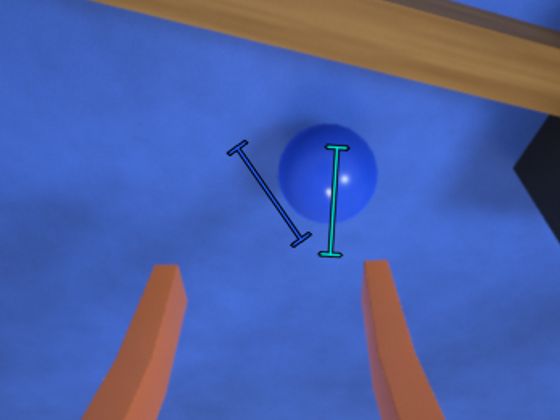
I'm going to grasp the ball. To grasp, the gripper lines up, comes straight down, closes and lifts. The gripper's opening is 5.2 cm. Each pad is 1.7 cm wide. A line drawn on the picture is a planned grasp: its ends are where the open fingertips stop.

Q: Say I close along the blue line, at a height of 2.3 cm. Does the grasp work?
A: No
